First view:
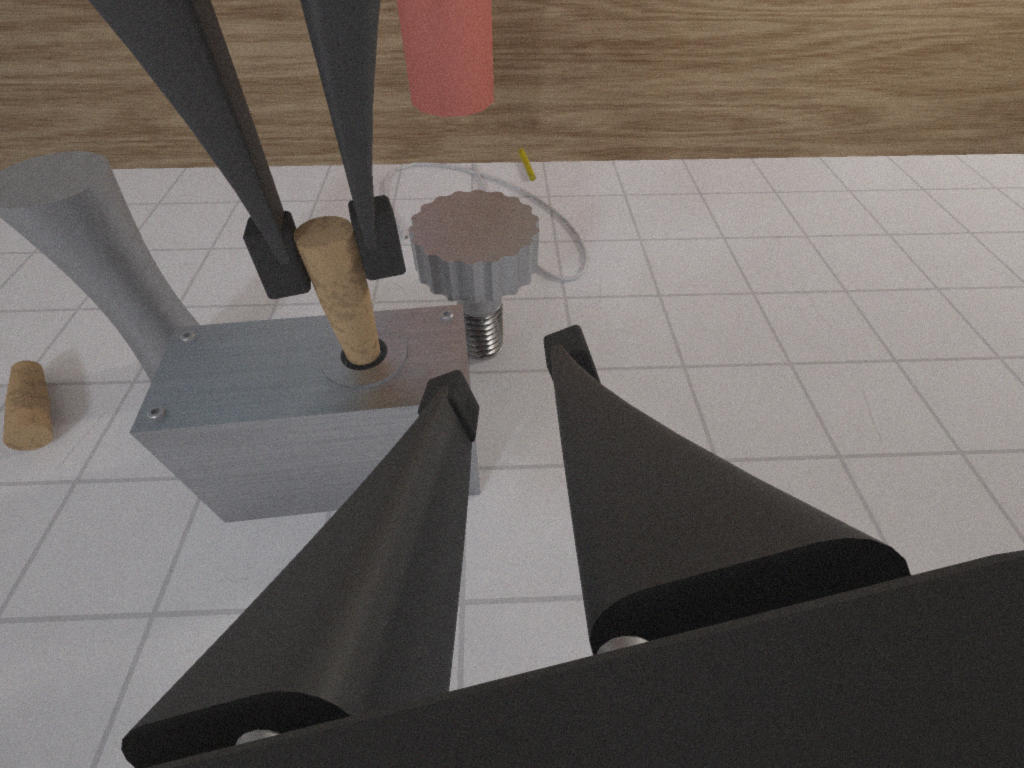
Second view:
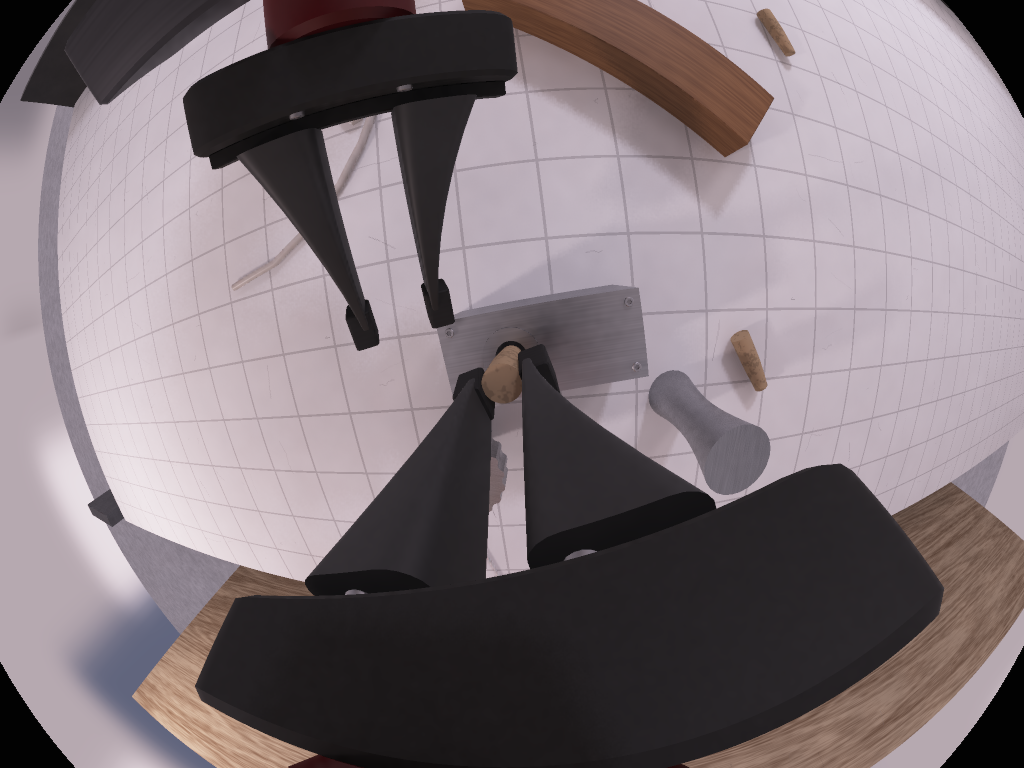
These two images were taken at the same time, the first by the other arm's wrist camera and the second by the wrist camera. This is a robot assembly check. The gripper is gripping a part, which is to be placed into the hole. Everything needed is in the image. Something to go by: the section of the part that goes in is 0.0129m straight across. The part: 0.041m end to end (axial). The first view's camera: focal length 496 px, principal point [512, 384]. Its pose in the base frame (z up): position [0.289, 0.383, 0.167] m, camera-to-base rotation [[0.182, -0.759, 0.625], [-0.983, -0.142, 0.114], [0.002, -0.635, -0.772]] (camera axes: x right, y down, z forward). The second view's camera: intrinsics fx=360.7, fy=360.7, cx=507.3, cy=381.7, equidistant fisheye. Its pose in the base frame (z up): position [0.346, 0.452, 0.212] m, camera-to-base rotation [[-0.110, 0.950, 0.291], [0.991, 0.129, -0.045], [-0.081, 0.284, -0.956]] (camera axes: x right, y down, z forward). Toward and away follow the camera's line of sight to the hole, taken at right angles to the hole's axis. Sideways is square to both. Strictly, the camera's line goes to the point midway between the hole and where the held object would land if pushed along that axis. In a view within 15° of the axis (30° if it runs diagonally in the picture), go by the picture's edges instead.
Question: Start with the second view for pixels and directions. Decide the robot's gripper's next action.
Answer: It's lined up and straight, so slide it straight in.
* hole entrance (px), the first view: [364, 352]
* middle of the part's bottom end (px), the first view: [363, 352]
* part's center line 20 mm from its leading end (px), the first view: [346, 301]
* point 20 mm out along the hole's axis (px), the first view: [346, 301]
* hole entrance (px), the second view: [511, 356]
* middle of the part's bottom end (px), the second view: [511, 356]
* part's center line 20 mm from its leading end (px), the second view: [507, 367]
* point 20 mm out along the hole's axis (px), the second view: [507, 367]
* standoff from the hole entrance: 0.2 mm
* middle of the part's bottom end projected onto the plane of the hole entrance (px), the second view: [511, 356]
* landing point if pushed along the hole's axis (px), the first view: [363, 352]
